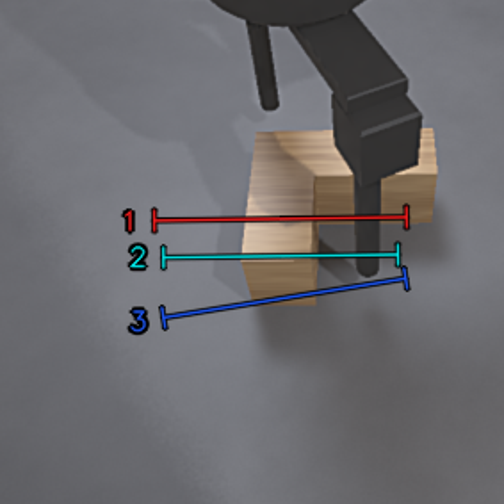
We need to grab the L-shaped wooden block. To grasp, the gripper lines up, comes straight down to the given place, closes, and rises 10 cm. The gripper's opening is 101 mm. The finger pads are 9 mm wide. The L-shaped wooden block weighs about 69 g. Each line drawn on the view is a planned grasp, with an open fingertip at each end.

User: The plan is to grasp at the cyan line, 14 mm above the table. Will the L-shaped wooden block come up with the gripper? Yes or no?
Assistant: Yes
